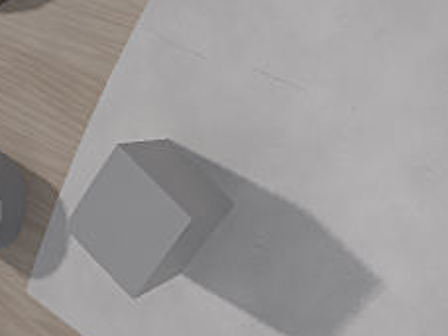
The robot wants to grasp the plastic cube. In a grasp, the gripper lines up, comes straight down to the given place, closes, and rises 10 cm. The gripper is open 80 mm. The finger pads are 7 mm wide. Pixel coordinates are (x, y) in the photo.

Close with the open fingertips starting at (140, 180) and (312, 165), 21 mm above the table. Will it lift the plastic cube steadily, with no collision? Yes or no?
No
